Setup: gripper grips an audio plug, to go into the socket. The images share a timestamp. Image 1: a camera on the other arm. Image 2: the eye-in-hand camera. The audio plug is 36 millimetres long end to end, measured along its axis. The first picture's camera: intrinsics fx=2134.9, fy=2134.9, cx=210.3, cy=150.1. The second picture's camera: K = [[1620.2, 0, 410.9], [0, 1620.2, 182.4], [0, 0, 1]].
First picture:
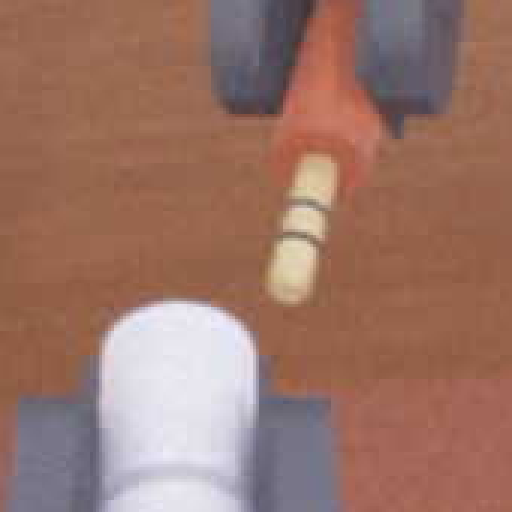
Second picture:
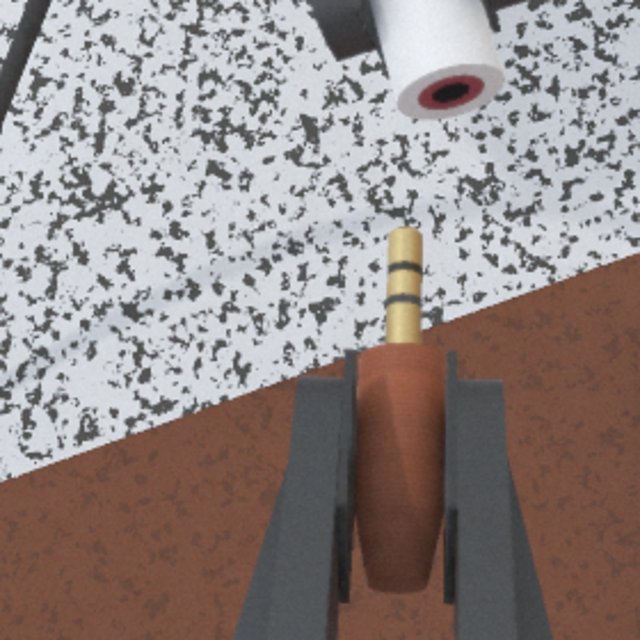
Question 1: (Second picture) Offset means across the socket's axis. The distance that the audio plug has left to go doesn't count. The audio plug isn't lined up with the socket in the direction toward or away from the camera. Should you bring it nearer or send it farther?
Nearer

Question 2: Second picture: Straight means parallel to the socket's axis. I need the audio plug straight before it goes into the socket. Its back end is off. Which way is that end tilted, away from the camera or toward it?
Toward the camera.

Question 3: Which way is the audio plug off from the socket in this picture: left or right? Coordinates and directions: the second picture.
left

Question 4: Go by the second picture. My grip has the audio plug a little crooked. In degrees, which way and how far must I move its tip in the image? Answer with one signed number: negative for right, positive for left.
14°

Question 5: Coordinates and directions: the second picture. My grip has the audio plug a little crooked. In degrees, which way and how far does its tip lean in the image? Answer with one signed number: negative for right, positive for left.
-14°
